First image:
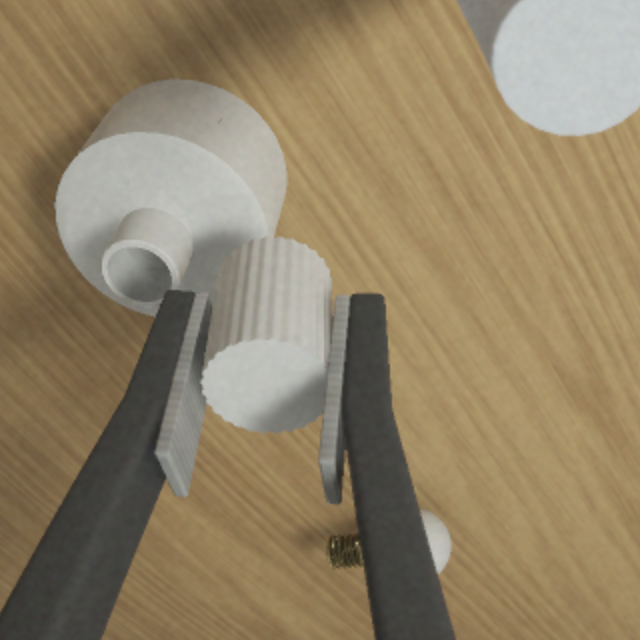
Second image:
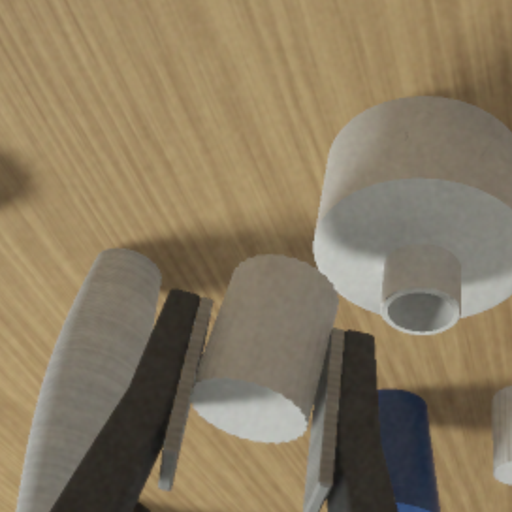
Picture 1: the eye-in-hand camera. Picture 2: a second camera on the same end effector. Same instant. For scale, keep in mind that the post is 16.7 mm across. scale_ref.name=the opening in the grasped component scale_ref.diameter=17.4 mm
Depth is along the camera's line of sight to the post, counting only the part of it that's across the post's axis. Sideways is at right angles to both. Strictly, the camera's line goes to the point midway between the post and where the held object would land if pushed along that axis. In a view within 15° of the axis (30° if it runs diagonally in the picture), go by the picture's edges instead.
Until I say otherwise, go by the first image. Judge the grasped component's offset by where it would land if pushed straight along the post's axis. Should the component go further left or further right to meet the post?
left

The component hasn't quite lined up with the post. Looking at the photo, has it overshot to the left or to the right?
It has overshot to the right.

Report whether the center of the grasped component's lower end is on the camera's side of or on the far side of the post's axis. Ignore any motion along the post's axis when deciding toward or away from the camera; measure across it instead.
camera's side

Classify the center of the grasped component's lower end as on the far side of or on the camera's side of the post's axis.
camera's side

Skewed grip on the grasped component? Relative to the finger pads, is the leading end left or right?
left
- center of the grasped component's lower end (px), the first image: (274, 283)
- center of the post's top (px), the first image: (139, 275)
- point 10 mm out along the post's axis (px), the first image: (125, 306)
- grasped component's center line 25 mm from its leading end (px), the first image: (268, 375)
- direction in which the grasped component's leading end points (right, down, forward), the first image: [-0.10, -0.54, 0.84]
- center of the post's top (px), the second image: (420, 313)
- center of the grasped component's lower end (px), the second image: (285, 291)
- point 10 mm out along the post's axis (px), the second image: (418, 353)
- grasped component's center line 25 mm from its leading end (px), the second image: (251, 397)
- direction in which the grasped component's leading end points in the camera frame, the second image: [0.15, -0.71, 0.69]
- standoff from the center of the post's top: 2.3 mm
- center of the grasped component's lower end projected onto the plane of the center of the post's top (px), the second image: (286, 282)
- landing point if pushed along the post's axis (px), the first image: (276, 276)

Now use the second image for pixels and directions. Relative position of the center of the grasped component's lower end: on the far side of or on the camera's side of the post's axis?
camera's side
